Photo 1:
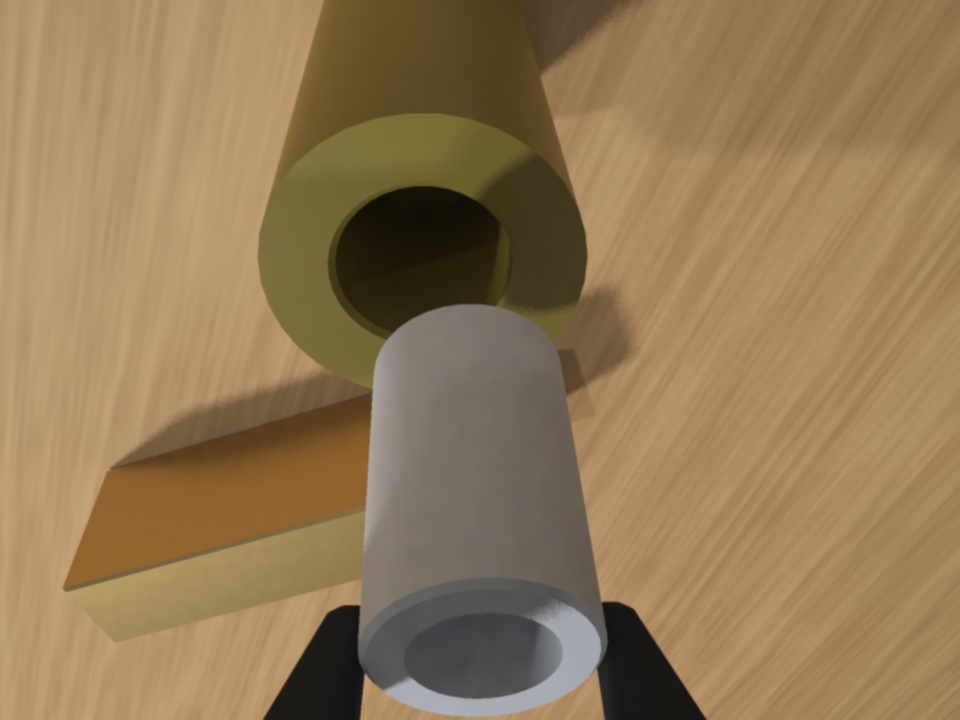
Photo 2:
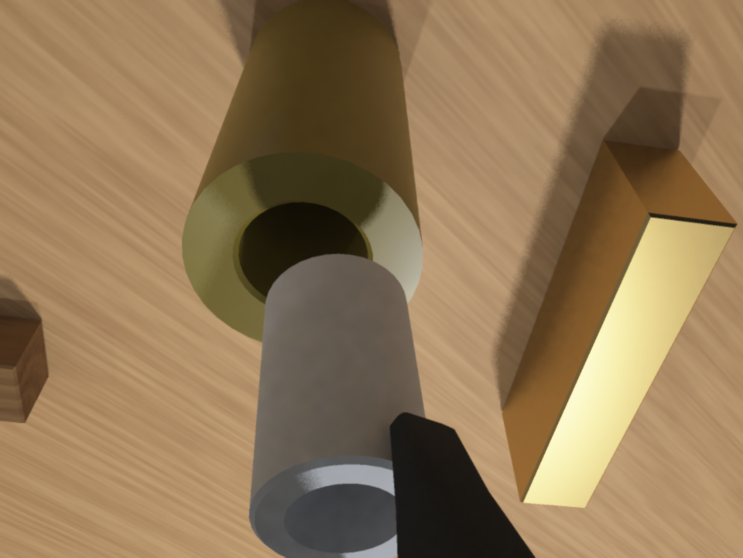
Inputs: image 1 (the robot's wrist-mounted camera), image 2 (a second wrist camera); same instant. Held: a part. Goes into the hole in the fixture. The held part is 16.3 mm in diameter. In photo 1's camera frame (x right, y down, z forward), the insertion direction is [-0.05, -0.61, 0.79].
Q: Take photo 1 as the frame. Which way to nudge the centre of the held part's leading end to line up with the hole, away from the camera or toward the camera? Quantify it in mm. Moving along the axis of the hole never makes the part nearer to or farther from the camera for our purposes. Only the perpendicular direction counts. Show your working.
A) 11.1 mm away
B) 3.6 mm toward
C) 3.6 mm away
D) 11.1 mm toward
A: Photo 1: tip at (467, 378), hole at (424, 269)
Photo 2: tip at (336, 311), hole at (303, 261)
Let g be the gap along the axis, d the offset away from photo 1's camera, and s the offset to the right in photo 1
s ≈ 3.5 mm
In photo 1 it looks 9.4 mm out along the axis: 0.53 g + 0.85 d - 0.03 s = 9.4
In photo 2 it looks 4.5 mm across the axis (right is positive): 0.96 d + 0.29 s = 4.5
Solving: g = 12.1 mm, d = 3.6 mm
=> B
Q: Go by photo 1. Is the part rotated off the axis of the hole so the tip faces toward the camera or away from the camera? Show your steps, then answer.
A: If it were straight, the part would be seen about 39° from end-on
It's seen about 43° from end-on
Its rear end leans 43 - 39 = 4° away from the camera, so its tip points toward the camera
=> Toward
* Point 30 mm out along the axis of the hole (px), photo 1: (426, 499)
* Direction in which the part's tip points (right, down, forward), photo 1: [-0.05, -0.66, 0.75]
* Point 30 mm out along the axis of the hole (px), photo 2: (281, 441)
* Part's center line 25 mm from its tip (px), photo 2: (344, 500)
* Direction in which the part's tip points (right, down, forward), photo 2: [-0.07, -0.62, 0.78]
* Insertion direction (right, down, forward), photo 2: [-0.01, -0.60, 0.80]
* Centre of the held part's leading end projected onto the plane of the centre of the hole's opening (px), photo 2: (339, 250)
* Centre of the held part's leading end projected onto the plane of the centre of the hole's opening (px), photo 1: (462, 299)
